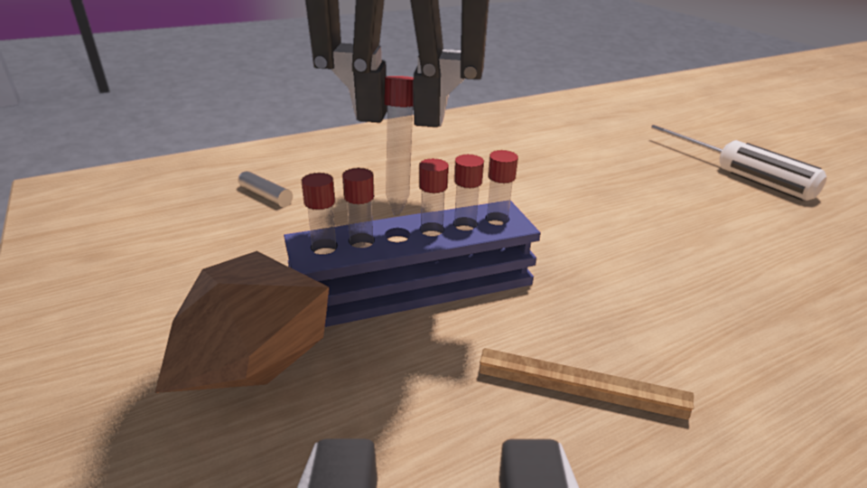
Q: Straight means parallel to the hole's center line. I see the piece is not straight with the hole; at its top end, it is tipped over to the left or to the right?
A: It is tipped to the right.
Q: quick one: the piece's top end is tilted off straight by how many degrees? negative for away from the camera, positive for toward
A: -11°
